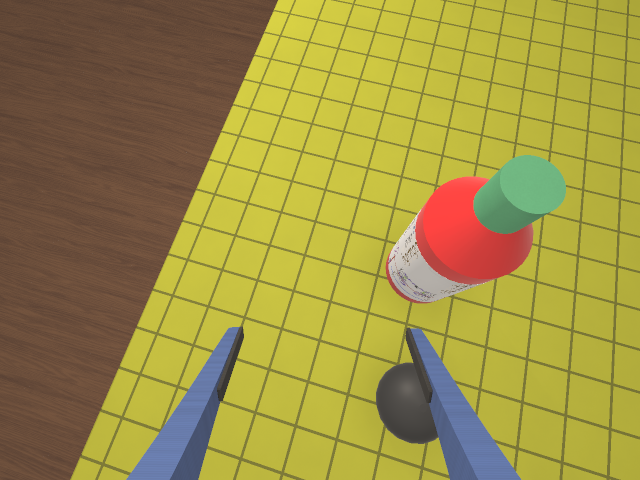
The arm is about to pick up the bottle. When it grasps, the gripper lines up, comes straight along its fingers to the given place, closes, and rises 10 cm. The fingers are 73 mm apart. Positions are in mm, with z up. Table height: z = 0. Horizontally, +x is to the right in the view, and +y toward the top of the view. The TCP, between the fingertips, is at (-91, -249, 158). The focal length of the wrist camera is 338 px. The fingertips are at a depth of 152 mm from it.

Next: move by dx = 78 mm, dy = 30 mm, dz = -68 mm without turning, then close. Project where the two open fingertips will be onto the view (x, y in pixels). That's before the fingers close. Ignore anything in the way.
(387, 287) and (497, 288)

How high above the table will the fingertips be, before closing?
90 mm

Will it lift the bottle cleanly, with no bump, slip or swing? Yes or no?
No

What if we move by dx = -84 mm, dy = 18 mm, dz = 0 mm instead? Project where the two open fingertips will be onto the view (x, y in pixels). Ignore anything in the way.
(68, 291) and (223, 291)

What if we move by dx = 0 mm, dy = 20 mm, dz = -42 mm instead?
(262, 298) and (386, 299)

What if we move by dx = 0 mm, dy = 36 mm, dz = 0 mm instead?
(248, 254) and (400, 254)

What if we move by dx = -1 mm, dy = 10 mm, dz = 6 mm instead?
(240, 307) and (404, 308)

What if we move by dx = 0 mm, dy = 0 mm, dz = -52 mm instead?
(263, 334) and (385, 334)

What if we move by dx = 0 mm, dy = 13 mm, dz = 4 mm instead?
(243, 301) and (405, 302)

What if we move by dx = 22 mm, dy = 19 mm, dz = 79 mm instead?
(266, 241) and (568, 242)

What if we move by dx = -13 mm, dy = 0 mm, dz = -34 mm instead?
(233, 333) and (366, 334)
